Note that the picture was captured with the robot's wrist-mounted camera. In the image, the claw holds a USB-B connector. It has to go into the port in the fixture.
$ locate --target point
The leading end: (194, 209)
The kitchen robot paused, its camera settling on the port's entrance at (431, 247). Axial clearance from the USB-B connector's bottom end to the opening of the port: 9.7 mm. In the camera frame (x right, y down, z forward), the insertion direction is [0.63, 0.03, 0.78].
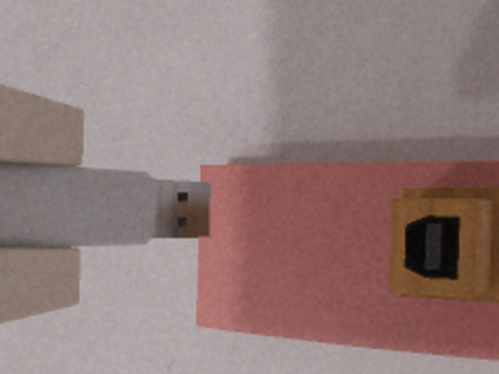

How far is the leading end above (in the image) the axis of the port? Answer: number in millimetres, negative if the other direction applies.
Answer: 6.3
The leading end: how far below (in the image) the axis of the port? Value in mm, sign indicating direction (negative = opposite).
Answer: -6.3
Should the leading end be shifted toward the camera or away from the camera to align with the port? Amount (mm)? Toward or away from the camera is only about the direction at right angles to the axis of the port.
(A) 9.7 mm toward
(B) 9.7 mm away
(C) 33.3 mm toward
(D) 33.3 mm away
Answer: C
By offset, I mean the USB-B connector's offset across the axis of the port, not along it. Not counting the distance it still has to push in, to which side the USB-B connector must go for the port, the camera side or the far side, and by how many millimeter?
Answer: To the camera side, 33.3 mm.
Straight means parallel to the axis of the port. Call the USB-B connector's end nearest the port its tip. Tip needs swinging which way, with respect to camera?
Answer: Away from the camera.
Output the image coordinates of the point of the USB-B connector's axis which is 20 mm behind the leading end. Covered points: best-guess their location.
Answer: (82, 206)
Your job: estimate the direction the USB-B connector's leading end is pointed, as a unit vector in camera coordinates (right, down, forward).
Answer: [0.78, 0.03, 0.62]
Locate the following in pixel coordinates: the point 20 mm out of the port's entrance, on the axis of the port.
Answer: (388, 253)
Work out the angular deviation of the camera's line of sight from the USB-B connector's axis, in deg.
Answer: 47
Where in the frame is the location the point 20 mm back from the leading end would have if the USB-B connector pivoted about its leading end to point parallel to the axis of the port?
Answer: (104, 207)
